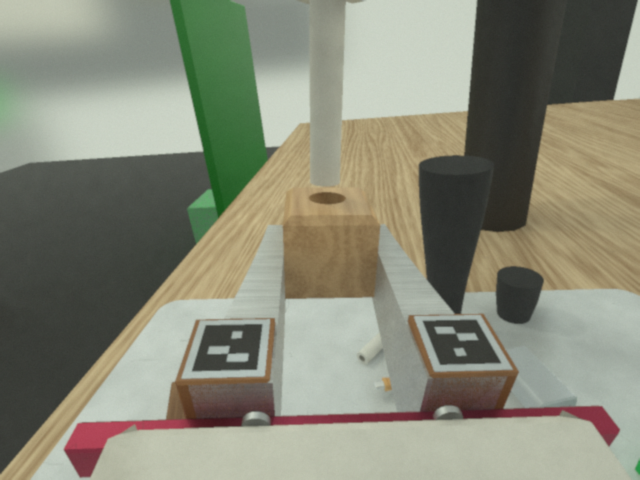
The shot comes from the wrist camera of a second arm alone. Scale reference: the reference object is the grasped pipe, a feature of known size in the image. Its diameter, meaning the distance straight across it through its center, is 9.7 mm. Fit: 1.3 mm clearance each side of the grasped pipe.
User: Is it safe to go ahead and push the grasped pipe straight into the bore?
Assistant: Yes. It's lined up and straight, so guide it straight in.

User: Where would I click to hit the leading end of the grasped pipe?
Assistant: x=324, y=181

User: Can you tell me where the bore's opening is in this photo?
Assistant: x=327, y=197

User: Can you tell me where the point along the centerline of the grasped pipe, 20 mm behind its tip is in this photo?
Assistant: x=325, y=117

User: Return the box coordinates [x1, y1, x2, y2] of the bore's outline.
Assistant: [308, 192, 345, 204]

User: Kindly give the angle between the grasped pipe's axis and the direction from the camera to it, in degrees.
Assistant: 73

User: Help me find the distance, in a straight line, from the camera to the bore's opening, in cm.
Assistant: 12.5 cm

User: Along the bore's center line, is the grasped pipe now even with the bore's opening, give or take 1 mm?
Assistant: no

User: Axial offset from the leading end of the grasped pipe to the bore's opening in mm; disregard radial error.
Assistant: 5.4 mm

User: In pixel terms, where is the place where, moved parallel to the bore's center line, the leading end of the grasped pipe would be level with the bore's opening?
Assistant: x=324, y=197
